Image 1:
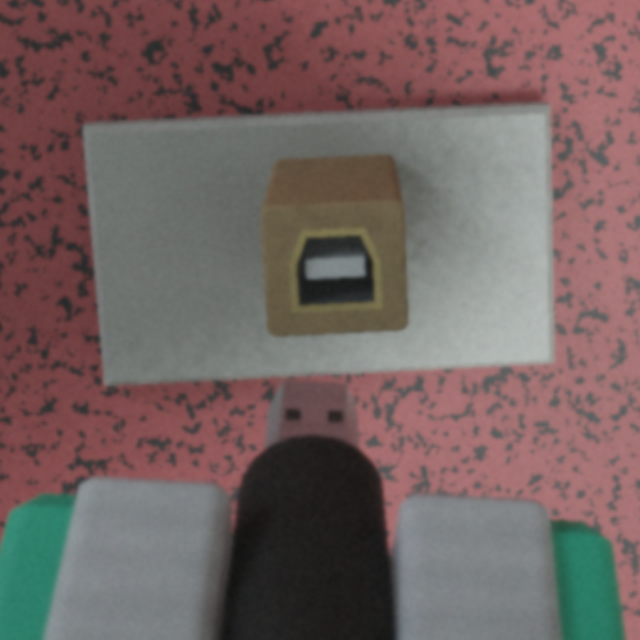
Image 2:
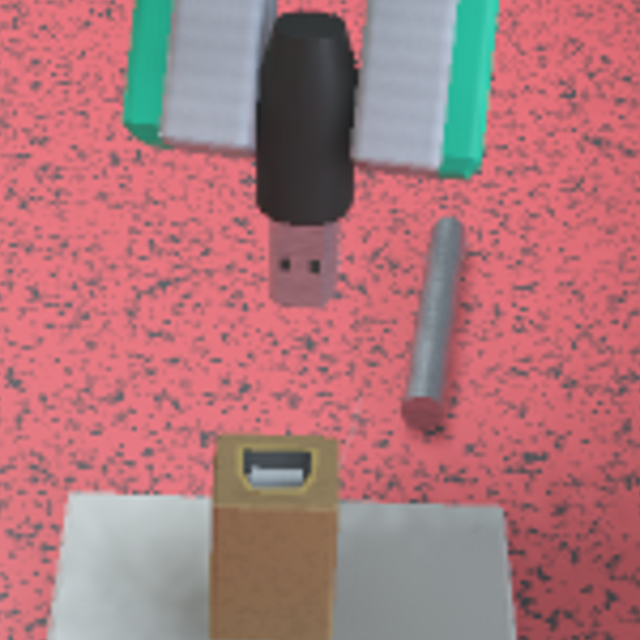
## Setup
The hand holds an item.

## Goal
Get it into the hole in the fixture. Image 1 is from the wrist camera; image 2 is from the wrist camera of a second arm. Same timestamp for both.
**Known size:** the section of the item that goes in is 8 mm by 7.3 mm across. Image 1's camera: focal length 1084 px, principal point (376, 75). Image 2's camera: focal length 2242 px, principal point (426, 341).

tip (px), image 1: (312, 416)
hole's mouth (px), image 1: (335, 270)
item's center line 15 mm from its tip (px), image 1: (310, 526)
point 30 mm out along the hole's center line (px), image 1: (332, 393)
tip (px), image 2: (301, 293)
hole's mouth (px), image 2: (276, 469)
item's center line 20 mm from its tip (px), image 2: (306, 141)
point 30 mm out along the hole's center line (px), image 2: (285, 265)
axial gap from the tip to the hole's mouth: 22 mm
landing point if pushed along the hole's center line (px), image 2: (294, 441)
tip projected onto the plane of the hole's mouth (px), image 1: (318, 321)

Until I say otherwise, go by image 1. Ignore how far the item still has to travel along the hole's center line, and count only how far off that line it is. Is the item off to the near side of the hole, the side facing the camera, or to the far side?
far

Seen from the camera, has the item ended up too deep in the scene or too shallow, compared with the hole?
Too deep

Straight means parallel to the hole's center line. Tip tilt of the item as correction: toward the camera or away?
As correction, the tip should be tilted 5.3° away from the camera.

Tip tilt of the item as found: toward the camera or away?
As found, the tip is tilted 5.3° toward the camera.

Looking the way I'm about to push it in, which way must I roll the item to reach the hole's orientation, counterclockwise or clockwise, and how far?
Counterclockwise, 6.2°.

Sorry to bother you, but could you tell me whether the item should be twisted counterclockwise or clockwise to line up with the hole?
Counterclockwise

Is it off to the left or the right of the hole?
left

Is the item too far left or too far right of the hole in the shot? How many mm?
Left, 2 mm
